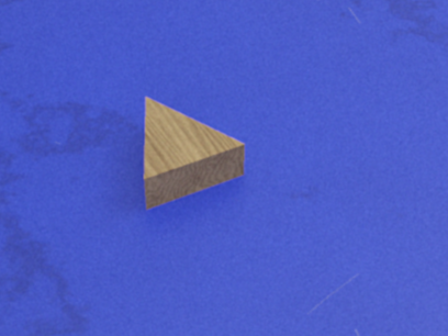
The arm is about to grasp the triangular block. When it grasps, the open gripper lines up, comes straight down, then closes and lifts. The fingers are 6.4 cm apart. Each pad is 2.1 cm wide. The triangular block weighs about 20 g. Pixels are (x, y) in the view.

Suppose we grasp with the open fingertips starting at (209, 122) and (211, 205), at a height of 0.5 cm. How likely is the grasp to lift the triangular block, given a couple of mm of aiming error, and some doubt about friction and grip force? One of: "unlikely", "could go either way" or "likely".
could go either way
